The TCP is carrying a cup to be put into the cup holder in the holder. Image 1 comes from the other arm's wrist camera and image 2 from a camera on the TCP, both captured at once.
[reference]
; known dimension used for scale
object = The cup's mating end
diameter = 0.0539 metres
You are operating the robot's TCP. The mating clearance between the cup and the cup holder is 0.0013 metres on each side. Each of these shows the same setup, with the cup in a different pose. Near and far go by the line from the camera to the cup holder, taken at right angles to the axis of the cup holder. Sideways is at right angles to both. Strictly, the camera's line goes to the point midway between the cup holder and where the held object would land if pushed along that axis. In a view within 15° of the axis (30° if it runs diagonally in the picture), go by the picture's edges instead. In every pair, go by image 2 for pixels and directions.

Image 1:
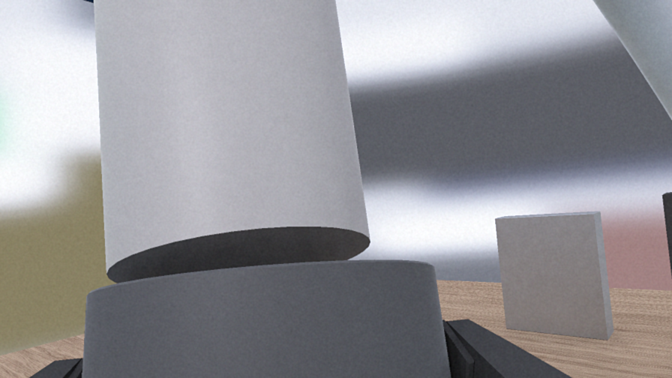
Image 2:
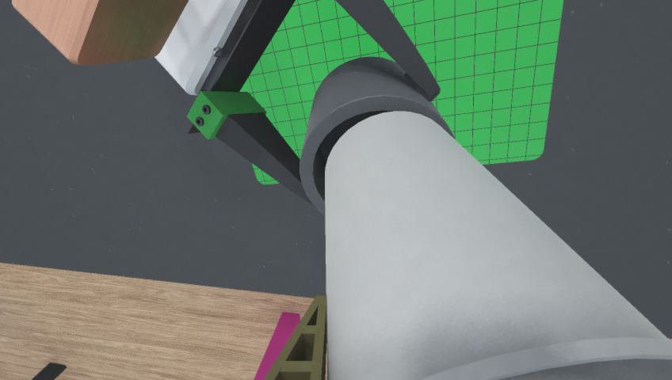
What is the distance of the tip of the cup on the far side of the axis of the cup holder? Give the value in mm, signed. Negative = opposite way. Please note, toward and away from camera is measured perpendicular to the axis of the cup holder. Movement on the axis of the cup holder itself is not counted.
-2
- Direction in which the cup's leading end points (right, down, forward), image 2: [-0.10, -0.60, 0.79]

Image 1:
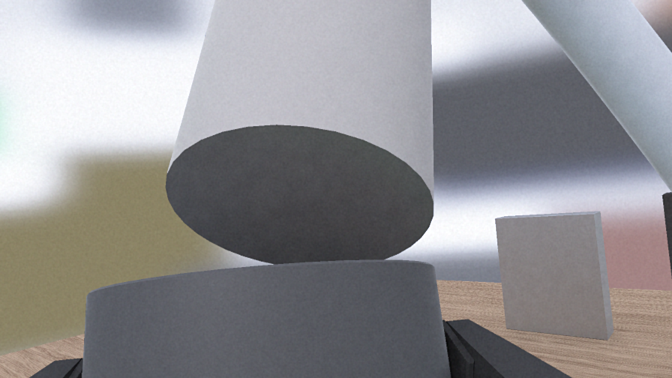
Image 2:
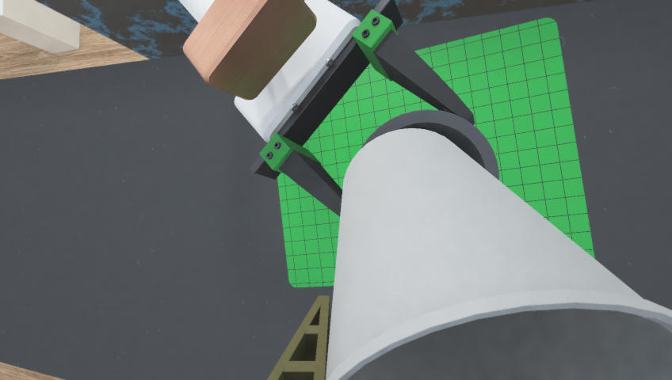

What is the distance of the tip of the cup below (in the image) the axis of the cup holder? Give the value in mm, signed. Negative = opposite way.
1

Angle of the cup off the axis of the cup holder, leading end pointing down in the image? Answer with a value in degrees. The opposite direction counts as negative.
-20
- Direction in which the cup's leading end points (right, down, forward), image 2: [0.00, -0.49, 0.87]

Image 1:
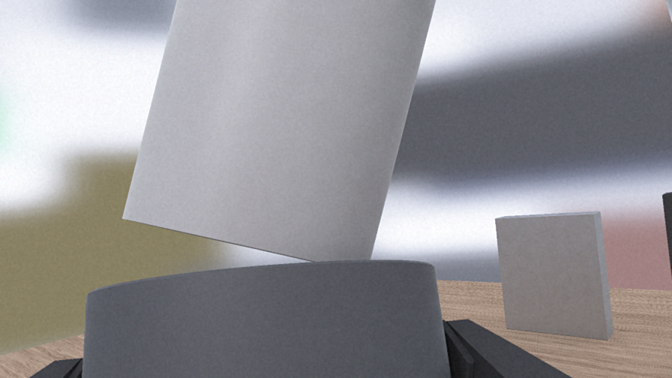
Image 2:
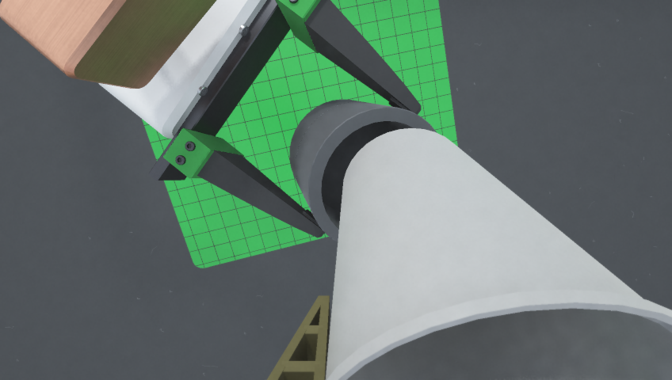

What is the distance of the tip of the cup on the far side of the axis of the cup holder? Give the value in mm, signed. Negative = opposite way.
5

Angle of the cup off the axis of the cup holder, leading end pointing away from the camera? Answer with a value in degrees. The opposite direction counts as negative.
8
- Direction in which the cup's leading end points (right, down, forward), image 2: [0.00, -0.49, 0.87]
